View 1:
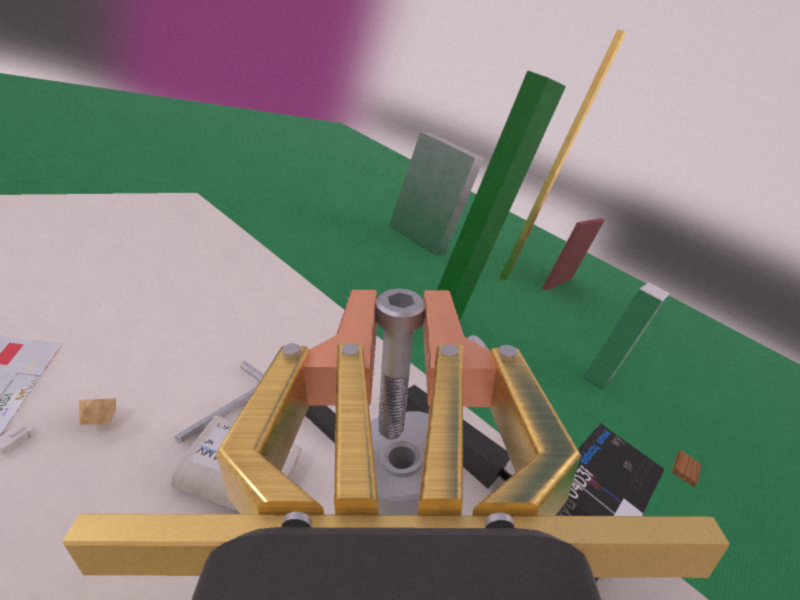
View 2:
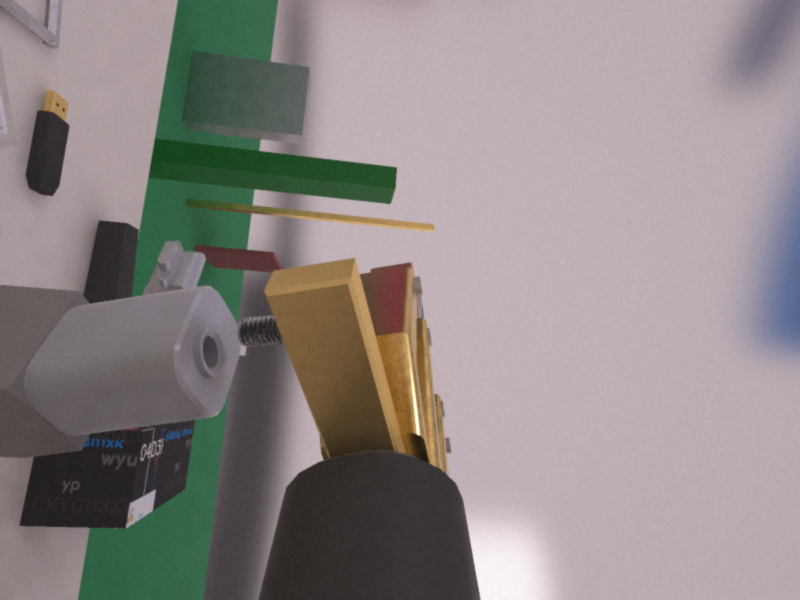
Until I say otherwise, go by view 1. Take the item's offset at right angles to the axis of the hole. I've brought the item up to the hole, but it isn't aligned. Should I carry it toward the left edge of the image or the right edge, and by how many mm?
The right edge, 4.3 mm

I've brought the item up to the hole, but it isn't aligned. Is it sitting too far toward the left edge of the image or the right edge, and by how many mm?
The left edge, 4.3 mm

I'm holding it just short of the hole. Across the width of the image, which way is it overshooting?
To the left.

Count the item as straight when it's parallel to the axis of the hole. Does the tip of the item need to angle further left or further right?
Further right

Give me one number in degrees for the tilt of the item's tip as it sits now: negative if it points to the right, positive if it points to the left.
+3°

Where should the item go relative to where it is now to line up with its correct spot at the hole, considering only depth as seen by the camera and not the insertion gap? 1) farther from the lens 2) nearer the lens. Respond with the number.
2
